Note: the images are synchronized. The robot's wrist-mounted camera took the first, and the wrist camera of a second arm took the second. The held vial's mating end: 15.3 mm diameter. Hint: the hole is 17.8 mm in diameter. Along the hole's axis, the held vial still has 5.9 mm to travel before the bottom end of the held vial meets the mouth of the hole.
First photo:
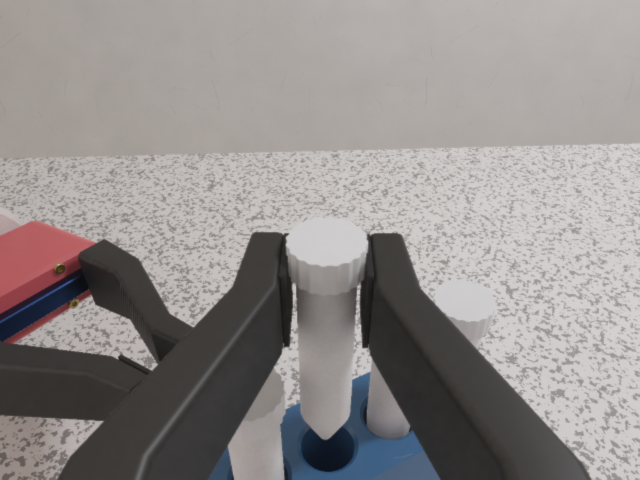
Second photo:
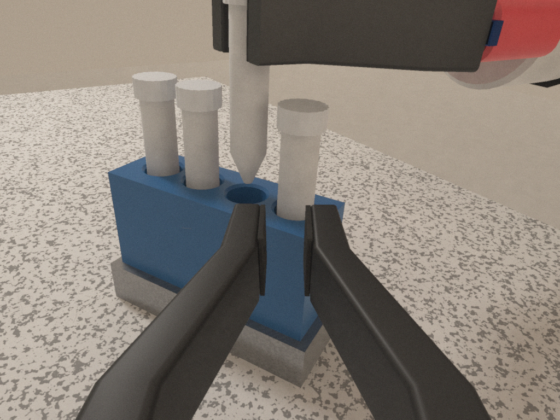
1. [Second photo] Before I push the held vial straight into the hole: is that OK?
Yes. It's lined up and straight, so push it straight in.
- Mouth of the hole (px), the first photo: [327, 444]
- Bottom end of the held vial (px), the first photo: [325, 434]
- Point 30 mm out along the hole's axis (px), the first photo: [328, 386]
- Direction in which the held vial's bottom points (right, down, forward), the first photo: [0.00, 0.80, 0.60]
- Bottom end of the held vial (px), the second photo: [247, 181]
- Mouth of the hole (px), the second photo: [246, 193]
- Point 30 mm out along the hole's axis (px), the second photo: [247, 127]
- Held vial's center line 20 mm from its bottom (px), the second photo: [248, 137]
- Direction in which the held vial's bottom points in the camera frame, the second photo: [-0.05, 0.87, 0.49]
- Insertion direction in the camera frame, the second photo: [-0.05, 0.87, 0.49]
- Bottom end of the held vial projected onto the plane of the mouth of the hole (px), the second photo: [247, 193]
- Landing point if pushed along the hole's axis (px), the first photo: [325, 444]
